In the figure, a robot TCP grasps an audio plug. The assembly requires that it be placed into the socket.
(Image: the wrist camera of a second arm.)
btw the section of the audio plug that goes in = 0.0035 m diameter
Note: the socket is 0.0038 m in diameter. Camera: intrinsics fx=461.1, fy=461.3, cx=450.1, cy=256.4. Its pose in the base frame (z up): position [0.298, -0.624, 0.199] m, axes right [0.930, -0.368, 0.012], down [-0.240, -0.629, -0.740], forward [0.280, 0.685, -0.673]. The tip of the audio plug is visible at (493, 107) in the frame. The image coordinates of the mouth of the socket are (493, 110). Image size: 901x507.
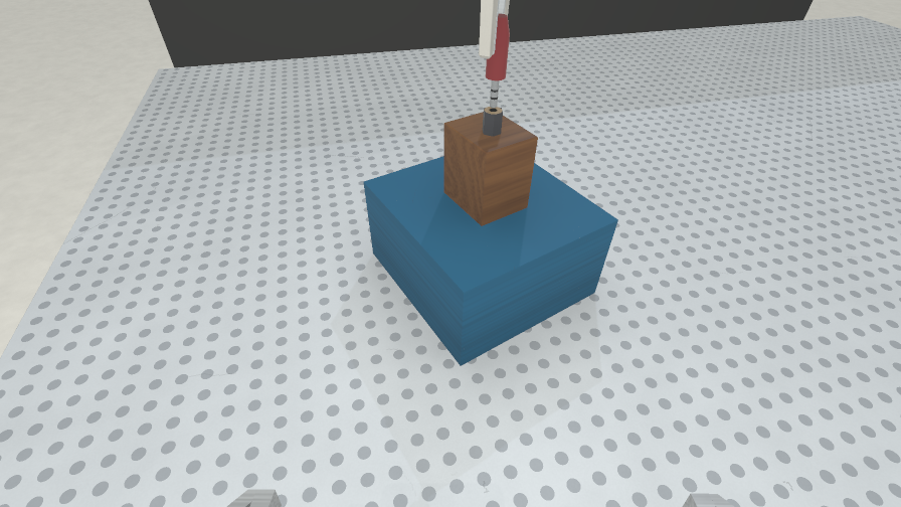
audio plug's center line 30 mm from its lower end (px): (498, 38)
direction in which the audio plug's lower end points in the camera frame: [-0.01, 0.74, 0.67]

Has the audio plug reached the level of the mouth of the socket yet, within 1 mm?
yes
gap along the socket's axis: 0.1 mm
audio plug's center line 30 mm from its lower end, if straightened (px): (498, 38)
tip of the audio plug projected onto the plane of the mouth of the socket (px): (493, 107)
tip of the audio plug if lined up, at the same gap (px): (493, 109)

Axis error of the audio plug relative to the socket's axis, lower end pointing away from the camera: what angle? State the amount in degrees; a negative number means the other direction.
0

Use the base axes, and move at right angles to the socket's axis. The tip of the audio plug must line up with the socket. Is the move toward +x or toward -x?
-x

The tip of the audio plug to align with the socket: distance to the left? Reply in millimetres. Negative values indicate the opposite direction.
-0.1

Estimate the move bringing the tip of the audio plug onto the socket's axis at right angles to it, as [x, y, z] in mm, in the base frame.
[-1.3, -2.8, 0.0]

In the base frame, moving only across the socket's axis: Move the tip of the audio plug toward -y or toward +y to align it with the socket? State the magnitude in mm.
-y, 2.8 mm

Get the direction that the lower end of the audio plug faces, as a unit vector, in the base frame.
[0.00, 0.00, -1.00]

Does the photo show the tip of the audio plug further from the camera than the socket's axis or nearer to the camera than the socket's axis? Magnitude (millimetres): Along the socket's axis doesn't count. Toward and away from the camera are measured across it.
further, 3.1 mm
